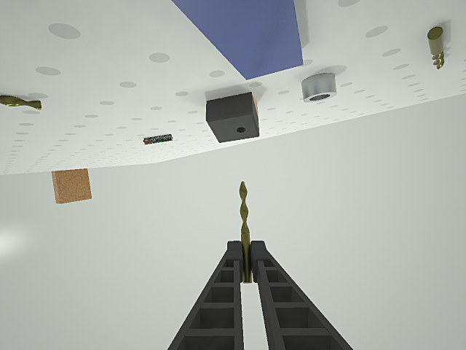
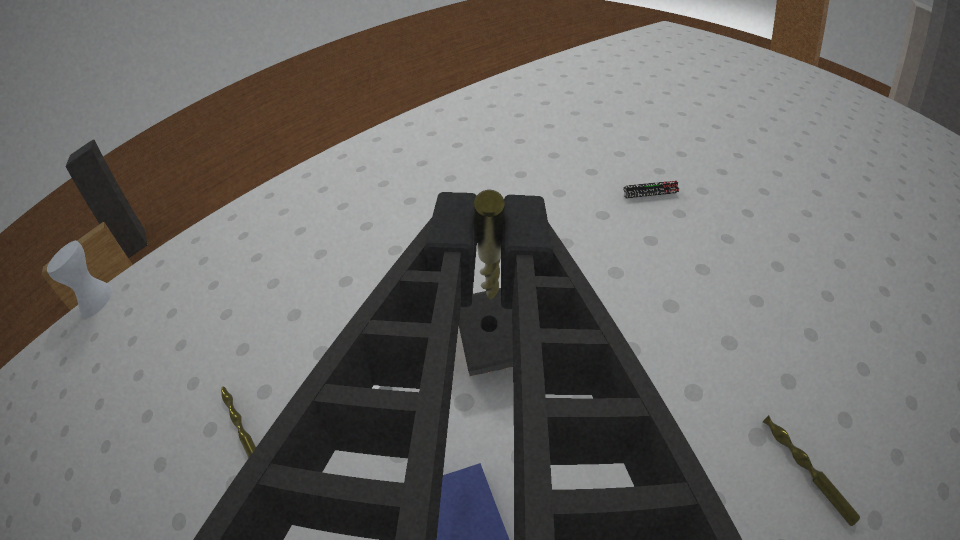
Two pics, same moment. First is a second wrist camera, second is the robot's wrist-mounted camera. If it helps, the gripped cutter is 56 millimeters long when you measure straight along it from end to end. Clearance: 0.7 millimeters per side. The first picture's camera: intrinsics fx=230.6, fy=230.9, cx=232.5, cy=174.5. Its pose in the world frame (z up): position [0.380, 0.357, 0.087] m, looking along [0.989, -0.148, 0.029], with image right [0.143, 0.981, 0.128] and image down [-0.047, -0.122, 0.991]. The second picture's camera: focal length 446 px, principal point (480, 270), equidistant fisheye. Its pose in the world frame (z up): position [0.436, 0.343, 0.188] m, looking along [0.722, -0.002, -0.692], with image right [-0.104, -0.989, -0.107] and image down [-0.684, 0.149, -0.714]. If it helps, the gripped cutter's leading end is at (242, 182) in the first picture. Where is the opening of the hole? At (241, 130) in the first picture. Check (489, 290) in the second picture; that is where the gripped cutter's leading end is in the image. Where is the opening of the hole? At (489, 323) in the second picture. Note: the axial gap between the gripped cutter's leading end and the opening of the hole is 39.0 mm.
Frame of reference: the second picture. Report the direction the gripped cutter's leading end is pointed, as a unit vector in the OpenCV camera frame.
[0.02, 0.30, 0.95]
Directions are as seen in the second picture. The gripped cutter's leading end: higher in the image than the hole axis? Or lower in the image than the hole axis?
higher
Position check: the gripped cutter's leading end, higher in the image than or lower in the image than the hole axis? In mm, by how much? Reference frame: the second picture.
higher, 1 mm
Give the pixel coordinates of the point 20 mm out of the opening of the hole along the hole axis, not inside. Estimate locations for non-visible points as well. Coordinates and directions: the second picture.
(489, 310)
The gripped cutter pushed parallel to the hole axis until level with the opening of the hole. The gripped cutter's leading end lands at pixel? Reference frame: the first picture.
(241, 130)
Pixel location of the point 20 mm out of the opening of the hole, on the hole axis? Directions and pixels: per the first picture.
(241, 155)
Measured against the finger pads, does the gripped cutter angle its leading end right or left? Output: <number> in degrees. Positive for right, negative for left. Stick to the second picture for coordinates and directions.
1
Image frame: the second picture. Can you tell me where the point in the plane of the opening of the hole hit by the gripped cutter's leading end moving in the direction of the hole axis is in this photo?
(488, 321)
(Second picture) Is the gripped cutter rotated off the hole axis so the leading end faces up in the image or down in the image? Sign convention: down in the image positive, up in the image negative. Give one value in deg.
-2
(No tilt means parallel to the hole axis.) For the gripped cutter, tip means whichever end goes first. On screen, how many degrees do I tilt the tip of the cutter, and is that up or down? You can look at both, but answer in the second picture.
2°, down
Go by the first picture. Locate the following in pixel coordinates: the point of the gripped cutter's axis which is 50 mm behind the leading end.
(246, 269)
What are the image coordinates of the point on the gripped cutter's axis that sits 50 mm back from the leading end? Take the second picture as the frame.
(489, 217)
